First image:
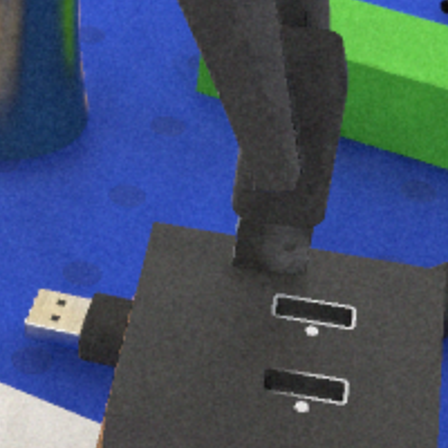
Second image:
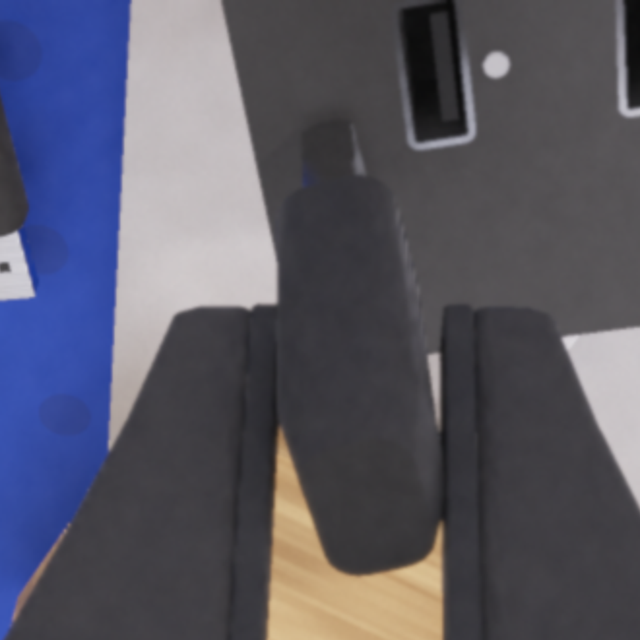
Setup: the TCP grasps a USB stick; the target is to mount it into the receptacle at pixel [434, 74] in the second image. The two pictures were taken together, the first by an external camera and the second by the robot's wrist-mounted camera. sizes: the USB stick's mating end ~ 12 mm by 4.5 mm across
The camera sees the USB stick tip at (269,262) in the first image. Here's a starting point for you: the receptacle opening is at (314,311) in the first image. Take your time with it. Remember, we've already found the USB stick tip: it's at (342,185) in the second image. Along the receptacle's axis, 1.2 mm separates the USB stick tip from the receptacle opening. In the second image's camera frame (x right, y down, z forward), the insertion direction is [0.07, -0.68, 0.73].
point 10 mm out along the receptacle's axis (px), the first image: (322,262)
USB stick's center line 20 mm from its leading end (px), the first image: (284,167)
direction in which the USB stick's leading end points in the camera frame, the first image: [-0.07, 0.80, 0.59]
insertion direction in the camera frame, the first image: [-0.08, 0.83, 0.55]
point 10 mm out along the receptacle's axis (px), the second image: (438,130)
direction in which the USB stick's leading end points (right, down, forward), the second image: [0.02, -0.67, 0.74]
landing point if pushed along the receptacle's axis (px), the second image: (342,178)
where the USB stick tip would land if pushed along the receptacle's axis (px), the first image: (268,268)
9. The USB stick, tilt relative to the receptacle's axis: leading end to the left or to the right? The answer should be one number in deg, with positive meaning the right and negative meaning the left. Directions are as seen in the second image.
-3
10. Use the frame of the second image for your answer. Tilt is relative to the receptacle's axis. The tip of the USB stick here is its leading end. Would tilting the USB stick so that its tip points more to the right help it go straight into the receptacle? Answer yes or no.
yes
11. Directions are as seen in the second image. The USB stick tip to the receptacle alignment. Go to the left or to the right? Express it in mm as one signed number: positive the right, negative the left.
8.1
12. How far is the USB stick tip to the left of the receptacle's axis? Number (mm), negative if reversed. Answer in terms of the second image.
8.1
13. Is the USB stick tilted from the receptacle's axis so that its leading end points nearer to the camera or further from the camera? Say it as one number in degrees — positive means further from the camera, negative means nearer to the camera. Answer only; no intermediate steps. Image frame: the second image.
0
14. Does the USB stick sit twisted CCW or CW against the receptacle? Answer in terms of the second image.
It sits twisted 5° CCW.
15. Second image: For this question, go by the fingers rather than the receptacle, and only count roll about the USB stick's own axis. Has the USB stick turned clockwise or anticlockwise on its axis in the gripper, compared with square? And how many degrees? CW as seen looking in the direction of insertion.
15° anticlockwise
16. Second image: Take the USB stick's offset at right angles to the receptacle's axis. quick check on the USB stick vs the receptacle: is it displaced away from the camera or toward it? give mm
away from the camera, 9.3 mm
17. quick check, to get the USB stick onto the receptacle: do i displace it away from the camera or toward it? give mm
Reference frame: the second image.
toward the camera, 9.3 mm
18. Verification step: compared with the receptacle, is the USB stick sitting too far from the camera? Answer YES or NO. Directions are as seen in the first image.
YES
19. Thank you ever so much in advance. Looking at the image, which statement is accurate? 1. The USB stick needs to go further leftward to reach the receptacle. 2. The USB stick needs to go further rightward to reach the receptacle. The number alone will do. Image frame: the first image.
2
